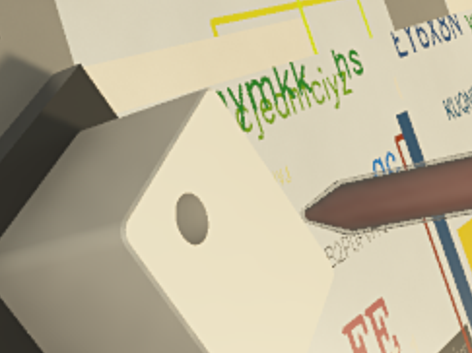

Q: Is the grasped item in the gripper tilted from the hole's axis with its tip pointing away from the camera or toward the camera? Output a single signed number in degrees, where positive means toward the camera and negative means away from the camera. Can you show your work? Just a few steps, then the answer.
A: Tip at [304, 215]
30 mm back along its center line: [456, 185]
If it were straight, that would be at [457, 178]
The difference has a component of 2.9 px toward the camera
At about 2.57 px/mm, that's 2.9 / 2.57 = 1.1 mm
Its tail end leans asin(1.1 / 30) = 2° that way, so its tip points away from the camera
Answer: -2
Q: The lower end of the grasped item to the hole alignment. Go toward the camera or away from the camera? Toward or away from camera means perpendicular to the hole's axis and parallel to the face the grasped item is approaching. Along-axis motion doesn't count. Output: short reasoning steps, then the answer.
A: Tip at [304, 215], hole at [192, 218]
Gap along the axis ≈ 26.9 mm
Pushed straight in, it lands at [188, 243]
Its miss has a component of 9.3 px toward the camera
Scale that way ≈ 3.22 px/mm
Offset = 9.3 / 3.22 = 2.9 mm
Answer: away
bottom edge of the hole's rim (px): [198, 244]
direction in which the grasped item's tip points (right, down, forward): [-0.75, 0.32, 0.58]
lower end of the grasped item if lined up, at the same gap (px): [306, 189]
